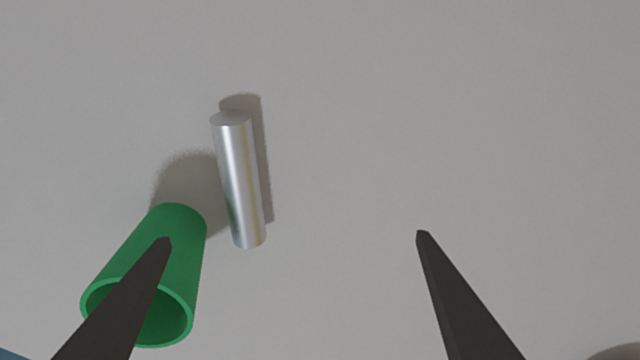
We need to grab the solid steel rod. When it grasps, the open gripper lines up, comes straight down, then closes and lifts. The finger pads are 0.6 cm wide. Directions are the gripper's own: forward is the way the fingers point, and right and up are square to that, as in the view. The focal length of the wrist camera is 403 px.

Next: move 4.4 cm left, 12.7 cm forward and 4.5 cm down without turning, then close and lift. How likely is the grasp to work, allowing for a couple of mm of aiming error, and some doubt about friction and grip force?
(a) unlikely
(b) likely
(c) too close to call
c
